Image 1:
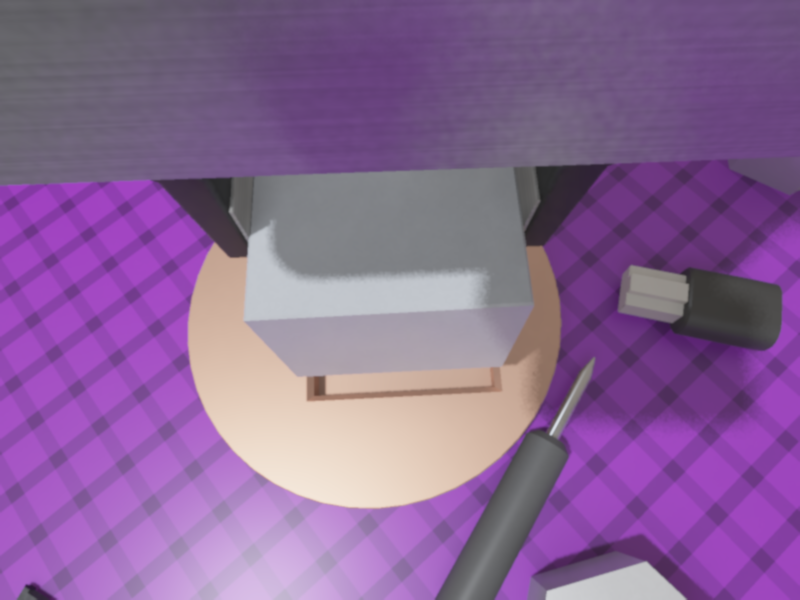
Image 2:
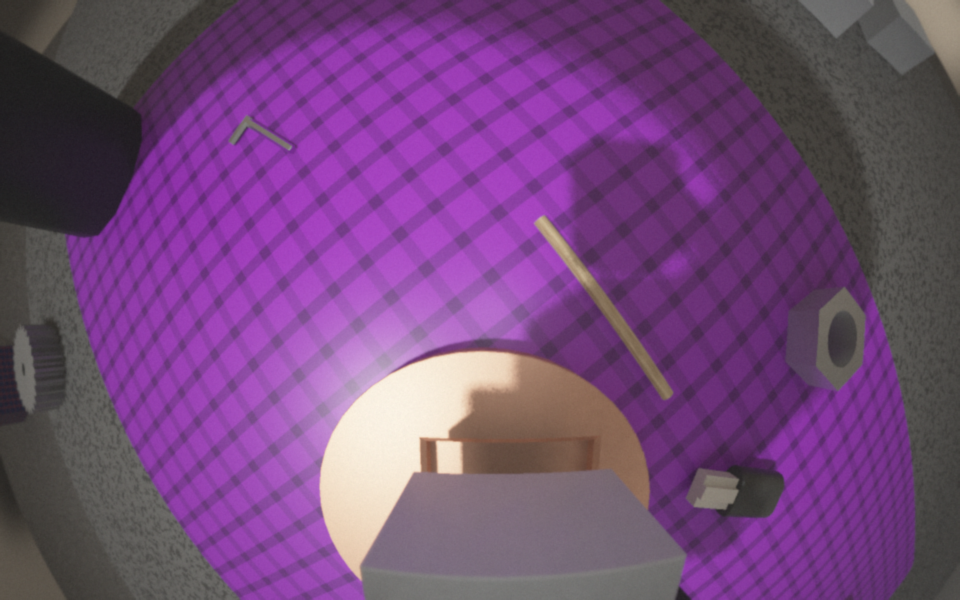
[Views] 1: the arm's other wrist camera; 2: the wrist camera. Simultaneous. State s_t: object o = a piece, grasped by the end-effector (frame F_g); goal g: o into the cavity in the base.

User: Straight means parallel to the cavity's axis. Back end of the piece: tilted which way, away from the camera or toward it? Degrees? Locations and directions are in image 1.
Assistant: Away from the camera, 2.1°
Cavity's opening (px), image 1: (399, 303)
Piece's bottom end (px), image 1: (395, 278)
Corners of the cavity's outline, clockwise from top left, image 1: (314, 230), (478, 220), (495, 385), (312, 395)
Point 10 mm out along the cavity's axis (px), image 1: (397, 291)
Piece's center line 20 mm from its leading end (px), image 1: (390, 240)
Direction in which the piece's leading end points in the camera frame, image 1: [0.05, 0.36, 0.93]
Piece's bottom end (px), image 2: (511, 554)
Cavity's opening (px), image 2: (509, 517)
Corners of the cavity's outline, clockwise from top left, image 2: (425, 442), (595, 441), (581, 572), (432, 573)
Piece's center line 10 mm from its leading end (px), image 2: (513, 577)
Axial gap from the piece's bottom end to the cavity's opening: 18.9 mm
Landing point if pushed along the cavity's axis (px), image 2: (509, 517)
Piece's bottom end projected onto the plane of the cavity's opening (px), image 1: (399, 303)

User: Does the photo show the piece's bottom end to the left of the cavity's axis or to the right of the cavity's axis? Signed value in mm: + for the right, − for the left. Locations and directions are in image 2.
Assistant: 0.0

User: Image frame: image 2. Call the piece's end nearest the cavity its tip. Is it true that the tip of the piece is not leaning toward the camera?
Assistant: Yes
